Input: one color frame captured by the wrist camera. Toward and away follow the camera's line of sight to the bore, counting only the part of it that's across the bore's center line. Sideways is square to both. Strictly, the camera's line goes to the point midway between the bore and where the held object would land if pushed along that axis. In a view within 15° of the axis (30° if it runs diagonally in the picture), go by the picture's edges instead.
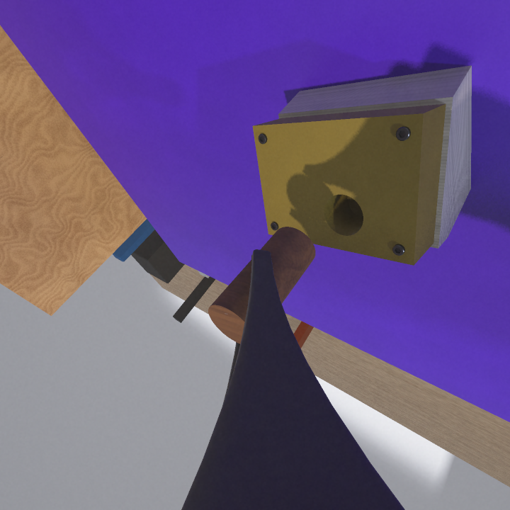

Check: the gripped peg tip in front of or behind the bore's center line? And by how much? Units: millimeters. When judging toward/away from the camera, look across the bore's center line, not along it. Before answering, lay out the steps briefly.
Tip at (294, 245), bore at (342, 215)
Gap along the axis ≈ 27.2 mm
Pushed straight in, it lands at (334, 219)
Its miss has a component of 9.8 px away from the viewer
Scale that way ≈ 2.02 px/mm
Offset = 9.8 / 2.02 = 4.9 mm
So: behind, 4.9 mm
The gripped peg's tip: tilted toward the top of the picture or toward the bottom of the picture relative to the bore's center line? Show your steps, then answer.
Tip at (294, 245)
30 mm back along its center line: (248, 303)
If it were straight, that would be at (236, 284)
The difference has a component of 22.8 px toward the bottom of the picture
At about 3.22 px/mm, that's 22.8 / 3.22 = 7.1 mm
Its rear end leans asin(7.1 / 30) = 14° that way, so its tip points toward the top of the picture
So: up
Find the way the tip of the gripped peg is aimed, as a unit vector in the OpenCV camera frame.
[0.54, -0.61, 0.57]
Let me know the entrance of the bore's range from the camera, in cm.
14.1 cm
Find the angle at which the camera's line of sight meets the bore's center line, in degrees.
37°
